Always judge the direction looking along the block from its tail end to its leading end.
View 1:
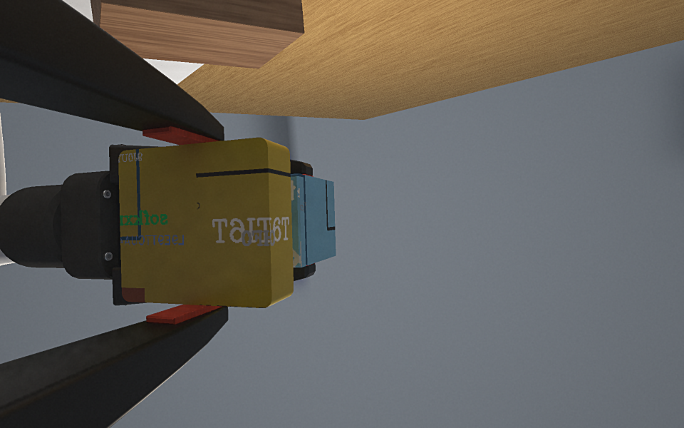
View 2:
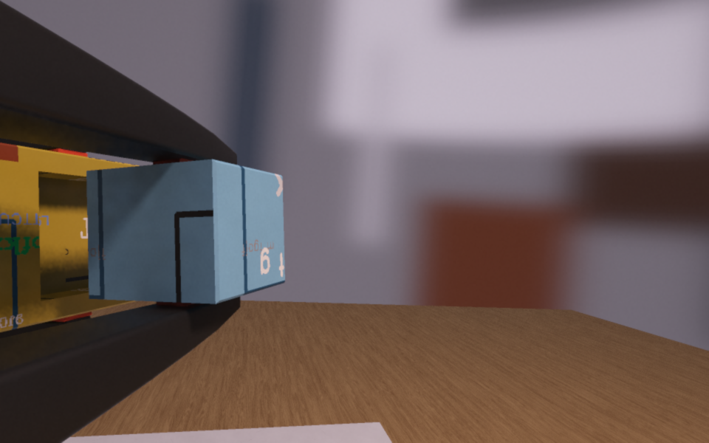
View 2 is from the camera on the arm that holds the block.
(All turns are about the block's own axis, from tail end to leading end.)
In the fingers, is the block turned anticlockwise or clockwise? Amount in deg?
0.0°
